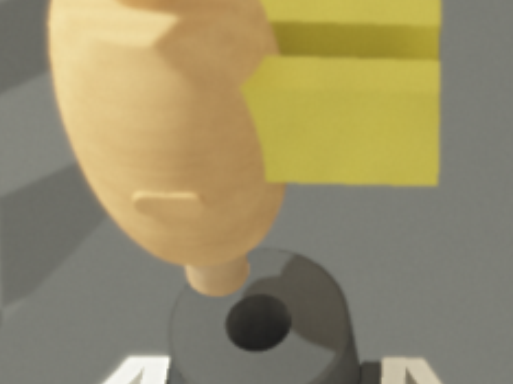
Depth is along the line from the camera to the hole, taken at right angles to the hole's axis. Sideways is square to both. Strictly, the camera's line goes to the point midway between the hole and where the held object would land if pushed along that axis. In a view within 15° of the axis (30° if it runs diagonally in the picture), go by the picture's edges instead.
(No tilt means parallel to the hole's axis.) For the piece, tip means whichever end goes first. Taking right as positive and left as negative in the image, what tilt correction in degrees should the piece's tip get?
4°
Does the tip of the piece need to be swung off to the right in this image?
Yes.
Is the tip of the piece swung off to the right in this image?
No.
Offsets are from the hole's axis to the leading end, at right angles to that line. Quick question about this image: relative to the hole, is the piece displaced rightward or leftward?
It's displaced leftward.
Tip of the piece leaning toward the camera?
Yes
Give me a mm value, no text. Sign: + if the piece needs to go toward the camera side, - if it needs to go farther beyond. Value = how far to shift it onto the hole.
2.6
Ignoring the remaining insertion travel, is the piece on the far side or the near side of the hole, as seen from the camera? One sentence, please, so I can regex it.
It is on the far side.
